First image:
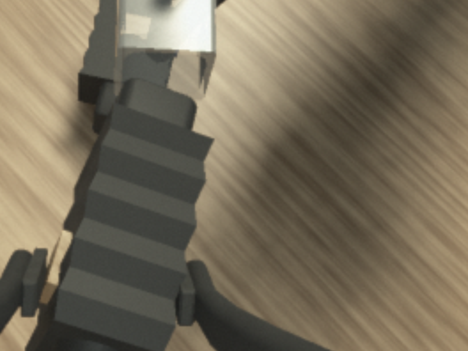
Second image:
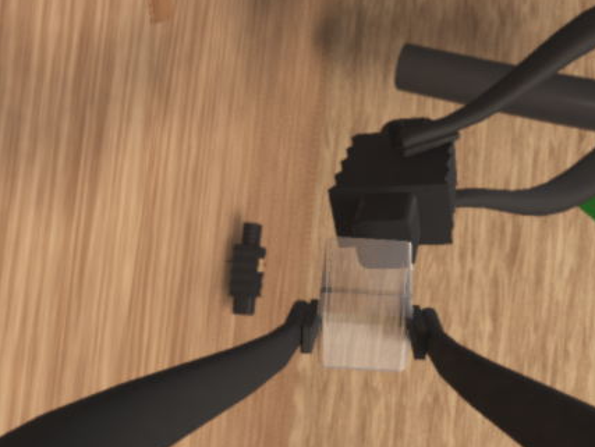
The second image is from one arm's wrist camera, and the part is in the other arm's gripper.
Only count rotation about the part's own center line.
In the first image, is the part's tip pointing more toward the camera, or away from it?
away
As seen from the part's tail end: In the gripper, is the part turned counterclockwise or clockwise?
clockwise
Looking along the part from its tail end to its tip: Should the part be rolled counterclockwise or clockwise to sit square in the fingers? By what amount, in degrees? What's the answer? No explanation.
counterclockwise, 13°
